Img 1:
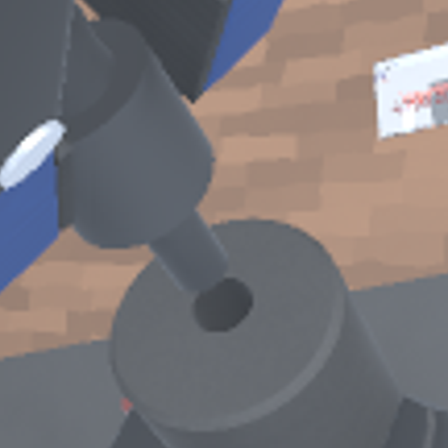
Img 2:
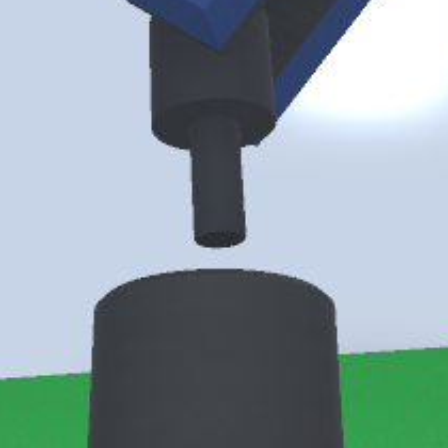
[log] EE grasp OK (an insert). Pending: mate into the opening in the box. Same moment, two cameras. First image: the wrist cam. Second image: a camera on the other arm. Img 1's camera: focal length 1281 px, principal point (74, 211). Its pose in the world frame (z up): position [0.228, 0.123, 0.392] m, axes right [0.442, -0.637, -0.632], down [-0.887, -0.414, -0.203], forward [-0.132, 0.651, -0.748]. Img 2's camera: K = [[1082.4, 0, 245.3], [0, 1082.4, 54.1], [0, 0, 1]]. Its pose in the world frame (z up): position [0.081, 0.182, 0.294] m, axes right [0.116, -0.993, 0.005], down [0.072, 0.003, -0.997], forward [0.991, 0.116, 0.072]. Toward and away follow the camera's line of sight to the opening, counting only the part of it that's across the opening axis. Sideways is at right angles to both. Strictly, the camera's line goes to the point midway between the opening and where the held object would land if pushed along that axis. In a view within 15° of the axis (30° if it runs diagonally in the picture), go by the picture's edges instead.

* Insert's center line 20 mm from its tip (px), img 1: (117, 151)
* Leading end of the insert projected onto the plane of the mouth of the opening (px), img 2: (221, 306)
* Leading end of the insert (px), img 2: (220, 240)
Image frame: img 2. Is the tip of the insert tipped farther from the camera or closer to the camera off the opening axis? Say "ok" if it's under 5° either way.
ok
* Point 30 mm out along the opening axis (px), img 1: (110, 133)
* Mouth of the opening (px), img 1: (222, 305)
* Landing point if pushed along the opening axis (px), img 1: (228, 310)
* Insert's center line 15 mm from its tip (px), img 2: (214, 126)
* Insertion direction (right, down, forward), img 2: [0.02, 0.87, -0.49]
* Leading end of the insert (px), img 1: (201, 269)
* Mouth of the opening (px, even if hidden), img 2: (211, 307)
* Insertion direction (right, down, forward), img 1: [0.43, 0.59, 0.68]
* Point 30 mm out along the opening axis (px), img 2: (209, 79)
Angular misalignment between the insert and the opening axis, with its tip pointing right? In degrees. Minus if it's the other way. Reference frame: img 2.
+3
